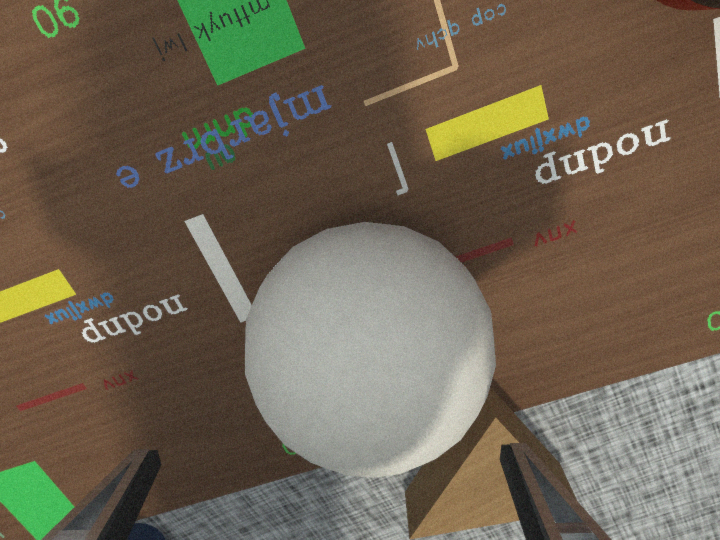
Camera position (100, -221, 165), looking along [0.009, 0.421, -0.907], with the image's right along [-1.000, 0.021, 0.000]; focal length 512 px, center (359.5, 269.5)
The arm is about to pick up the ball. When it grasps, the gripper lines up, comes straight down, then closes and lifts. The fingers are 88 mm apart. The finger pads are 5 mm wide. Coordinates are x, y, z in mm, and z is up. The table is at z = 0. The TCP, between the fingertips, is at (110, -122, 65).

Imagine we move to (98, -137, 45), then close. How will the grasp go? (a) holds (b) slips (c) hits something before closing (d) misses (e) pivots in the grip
a

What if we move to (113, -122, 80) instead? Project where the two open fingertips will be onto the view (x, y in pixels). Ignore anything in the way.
(124, 506) and (503, 500)
